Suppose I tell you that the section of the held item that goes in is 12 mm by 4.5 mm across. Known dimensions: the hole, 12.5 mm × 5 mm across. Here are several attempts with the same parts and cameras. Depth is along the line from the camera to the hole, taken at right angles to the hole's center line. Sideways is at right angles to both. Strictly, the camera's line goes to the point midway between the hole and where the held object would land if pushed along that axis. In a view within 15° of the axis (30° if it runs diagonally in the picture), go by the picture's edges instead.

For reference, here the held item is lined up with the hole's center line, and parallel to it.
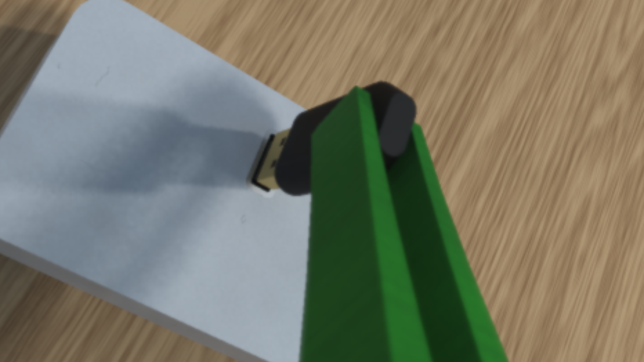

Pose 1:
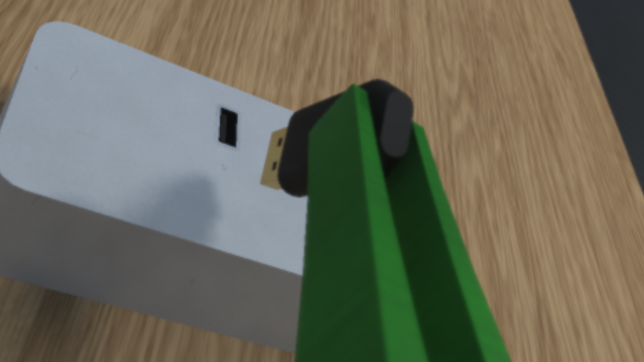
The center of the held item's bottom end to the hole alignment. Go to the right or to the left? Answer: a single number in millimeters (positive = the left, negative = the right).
13.4
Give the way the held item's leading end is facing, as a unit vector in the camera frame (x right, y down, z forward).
[-0.46, 0.21, 0.86]
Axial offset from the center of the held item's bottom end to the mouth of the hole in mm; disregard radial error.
19.0 mm

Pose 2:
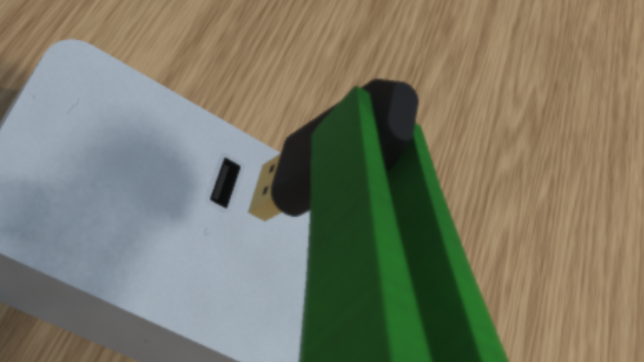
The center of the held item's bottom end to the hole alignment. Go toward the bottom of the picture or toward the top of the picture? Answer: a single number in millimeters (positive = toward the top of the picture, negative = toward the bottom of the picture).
6.5
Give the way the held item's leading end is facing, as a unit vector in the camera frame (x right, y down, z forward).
[-0.54, 0.40, 0.74]
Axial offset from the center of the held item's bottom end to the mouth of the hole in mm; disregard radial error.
23.7 mm

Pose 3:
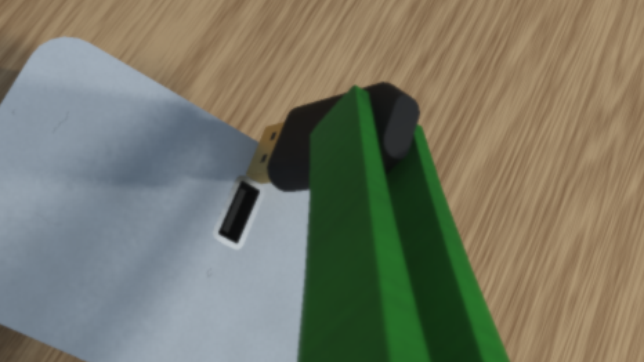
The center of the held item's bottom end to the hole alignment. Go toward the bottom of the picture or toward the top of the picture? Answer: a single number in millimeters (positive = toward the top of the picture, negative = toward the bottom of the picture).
-10.3
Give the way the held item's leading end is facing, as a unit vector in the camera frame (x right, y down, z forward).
[-0.53, 0.17, 0.83]
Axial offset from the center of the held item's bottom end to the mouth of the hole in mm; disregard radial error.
0.3 mm

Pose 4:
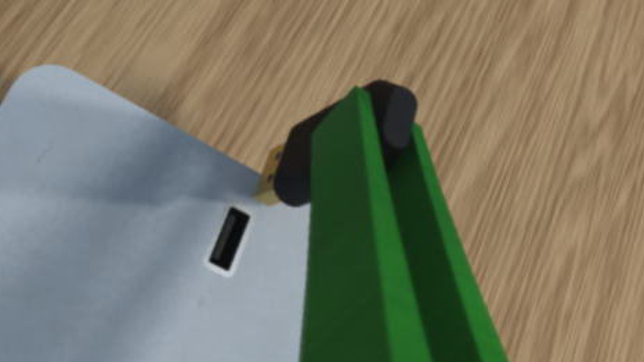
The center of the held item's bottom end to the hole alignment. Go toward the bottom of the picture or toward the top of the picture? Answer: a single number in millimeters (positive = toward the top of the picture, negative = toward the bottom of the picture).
-9.8
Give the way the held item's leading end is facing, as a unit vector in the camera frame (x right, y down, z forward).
[-0.49, 0.31, 0.81]
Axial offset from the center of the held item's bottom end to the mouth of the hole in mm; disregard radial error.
0.6 mm

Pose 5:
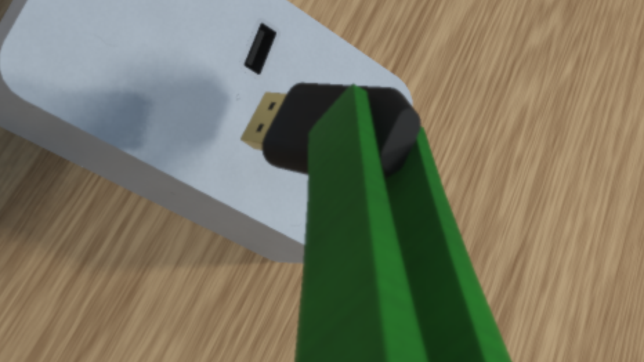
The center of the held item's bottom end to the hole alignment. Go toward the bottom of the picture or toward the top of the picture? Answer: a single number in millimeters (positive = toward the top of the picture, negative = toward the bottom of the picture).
15.4
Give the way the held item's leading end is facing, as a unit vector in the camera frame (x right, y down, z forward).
[-0.55, -0.04, 0.84]
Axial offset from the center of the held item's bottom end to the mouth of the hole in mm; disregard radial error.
13.1 mm

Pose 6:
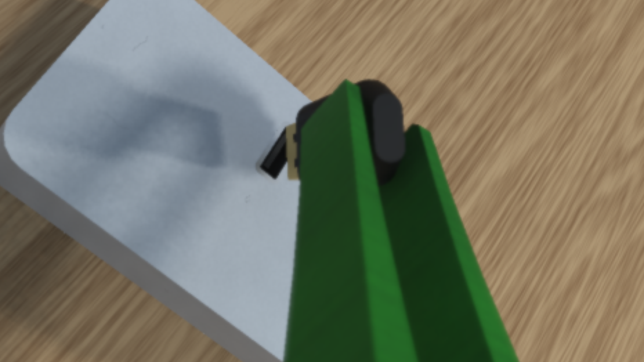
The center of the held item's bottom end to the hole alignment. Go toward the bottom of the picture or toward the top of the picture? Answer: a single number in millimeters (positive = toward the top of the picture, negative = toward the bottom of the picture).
1.1
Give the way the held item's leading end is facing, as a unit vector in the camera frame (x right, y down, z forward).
[-0.32, 0.16, 0.93]
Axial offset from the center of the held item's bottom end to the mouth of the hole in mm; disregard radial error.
9.2 mm
